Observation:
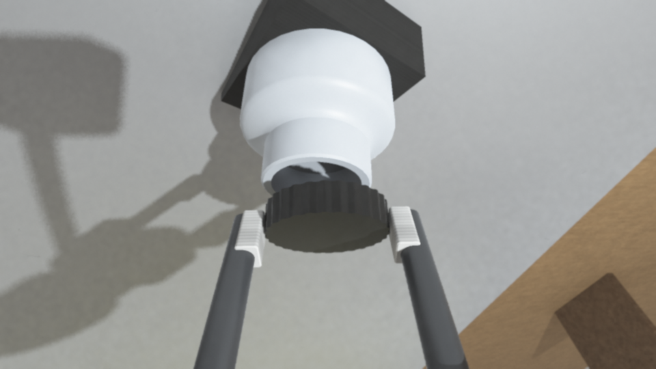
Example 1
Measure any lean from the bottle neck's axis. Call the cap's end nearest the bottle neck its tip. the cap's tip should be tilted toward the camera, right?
no
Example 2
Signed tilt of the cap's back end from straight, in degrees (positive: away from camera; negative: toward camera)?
+2°
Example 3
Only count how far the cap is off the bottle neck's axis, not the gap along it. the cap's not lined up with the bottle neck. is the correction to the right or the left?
to the left
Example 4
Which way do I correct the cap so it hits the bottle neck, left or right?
left
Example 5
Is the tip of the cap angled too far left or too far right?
Too far left
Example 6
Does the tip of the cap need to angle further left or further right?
Further right
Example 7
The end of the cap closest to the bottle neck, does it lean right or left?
It leans left.
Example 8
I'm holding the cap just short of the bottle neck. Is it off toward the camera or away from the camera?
It's off away from the camera.
